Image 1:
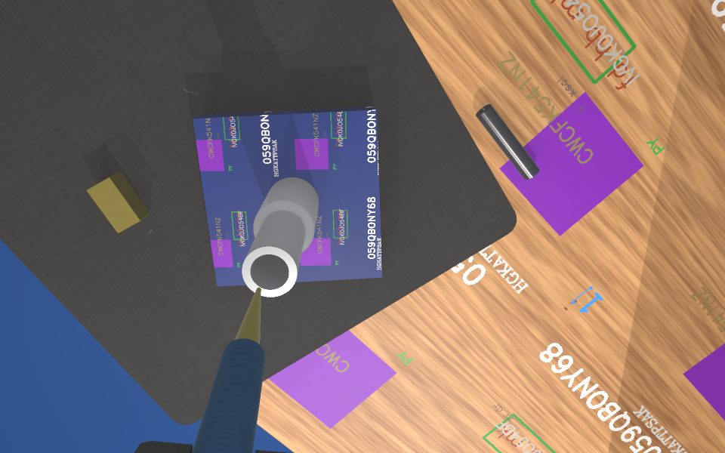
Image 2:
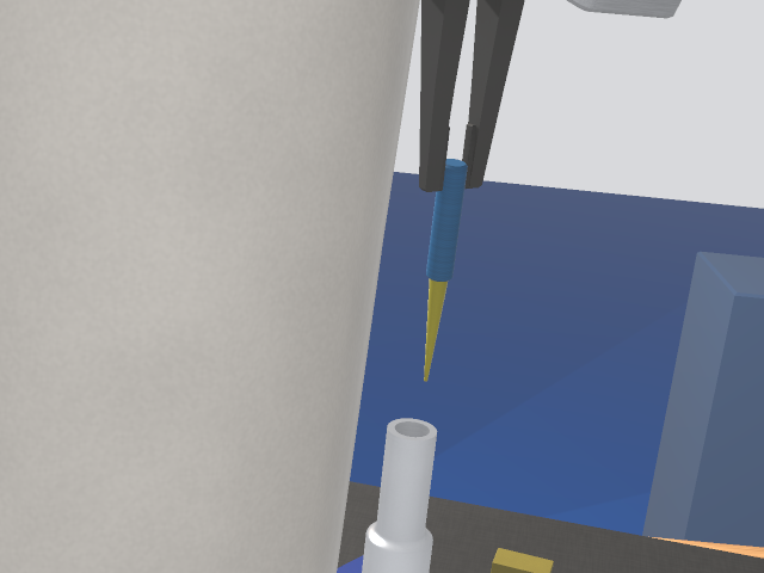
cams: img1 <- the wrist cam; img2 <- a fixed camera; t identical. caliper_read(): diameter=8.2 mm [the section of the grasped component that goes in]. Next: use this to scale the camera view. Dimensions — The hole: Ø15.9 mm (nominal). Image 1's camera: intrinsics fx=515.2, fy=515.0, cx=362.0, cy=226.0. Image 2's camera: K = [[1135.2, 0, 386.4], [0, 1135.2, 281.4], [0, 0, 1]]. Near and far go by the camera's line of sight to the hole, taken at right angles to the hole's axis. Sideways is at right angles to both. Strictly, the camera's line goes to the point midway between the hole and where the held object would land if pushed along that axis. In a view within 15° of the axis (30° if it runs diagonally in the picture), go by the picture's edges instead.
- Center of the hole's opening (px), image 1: [269, 272]
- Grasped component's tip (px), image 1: [258, 289]
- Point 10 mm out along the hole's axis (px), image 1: [266, 282]
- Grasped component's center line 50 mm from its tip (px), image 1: [244, 356]
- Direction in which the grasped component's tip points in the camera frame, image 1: [-0.12, -0.24, 0.96]
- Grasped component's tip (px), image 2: [425, 380]
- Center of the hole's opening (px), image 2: [412, 429]
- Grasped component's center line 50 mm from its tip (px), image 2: [439, 277]
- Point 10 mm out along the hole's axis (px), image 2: [414, 409]
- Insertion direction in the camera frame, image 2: [-0.10, 0.95, 0.31]
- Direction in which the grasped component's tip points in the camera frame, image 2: [-0.10, 0.91, 0.41]
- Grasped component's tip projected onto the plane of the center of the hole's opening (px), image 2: [419, 432]
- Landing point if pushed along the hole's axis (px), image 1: [268, 262]
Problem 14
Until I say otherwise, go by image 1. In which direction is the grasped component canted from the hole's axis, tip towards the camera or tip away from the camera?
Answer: Away
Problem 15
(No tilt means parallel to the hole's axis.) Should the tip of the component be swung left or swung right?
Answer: It should be swung right.
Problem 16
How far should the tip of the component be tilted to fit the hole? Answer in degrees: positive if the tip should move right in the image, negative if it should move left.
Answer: +3°
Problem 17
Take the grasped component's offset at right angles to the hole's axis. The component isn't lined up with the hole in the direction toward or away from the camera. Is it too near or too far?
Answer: Too near
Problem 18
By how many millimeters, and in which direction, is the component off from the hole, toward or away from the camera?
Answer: 3.8 mm toward the camera
